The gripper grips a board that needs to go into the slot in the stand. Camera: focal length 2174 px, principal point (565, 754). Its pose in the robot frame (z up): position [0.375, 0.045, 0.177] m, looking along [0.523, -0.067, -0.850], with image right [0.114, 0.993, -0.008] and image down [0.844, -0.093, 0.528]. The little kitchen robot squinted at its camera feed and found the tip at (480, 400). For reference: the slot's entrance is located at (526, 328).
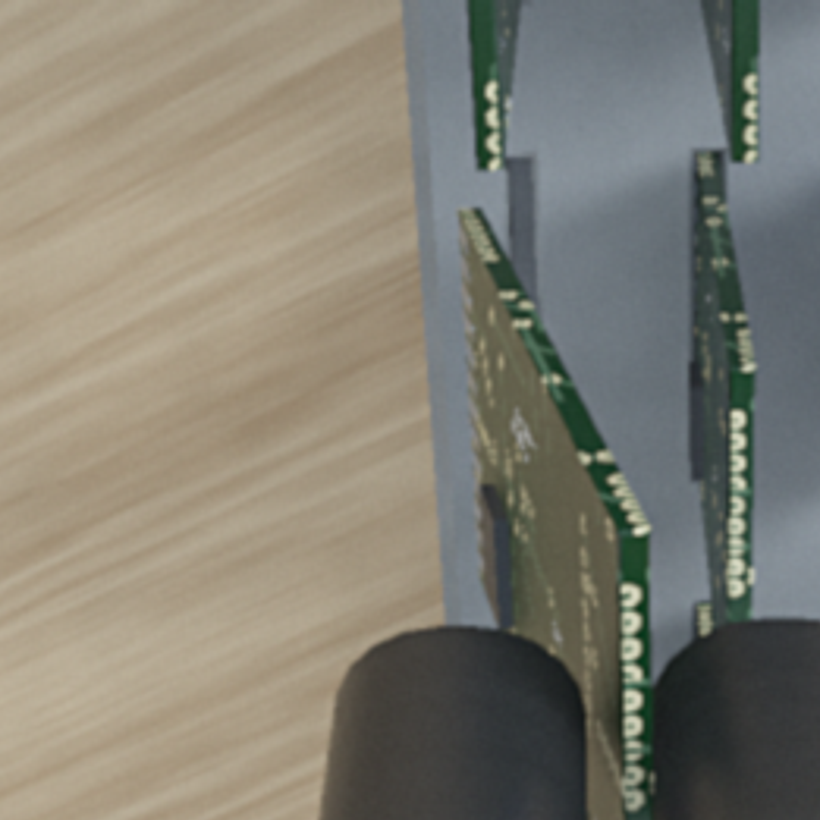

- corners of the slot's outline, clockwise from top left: (505, 159), (532, 158), (545, 483), (521, 484)
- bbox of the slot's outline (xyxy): [505, 158, 545, 484]
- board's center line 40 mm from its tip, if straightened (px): (449, 689)
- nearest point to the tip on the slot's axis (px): (517, 470)
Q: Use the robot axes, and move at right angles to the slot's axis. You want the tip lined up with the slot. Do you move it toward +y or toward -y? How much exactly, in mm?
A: +y, 1.9 mm
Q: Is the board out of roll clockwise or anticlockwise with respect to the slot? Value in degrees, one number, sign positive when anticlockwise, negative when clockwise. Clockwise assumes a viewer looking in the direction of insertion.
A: 0
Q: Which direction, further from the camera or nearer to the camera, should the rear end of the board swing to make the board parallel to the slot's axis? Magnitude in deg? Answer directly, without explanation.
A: further, 1°
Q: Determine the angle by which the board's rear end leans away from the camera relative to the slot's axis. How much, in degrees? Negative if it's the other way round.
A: -1
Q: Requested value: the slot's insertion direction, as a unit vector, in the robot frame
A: [0.00, 0.00, -1.00]
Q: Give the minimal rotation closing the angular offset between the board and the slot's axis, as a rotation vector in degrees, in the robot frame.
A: [12, -1, 0]
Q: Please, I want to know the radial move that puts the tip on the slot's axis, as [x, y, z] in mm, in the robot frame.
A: [5.6, 1.9, 0.0]
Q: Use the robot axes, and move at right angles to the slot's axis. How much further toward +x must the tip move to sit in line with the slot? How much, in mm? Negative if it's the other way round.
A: 5.6
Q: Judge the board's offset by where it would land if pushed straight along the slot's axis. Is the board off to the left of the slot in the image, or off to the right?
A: It's off to the left.
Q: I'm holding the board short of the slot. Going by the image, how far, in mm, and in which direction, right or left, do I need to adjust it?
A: 3.0 mm, right
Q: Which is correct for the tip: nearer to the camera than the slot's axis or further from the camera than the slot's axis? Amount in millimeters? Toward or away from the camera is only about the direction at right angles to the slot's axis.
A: nearer, 5.1 mm
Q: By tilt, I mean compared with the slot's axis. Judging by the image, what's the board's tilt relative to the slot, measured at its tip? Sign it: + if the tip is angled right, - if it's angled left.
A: -11°
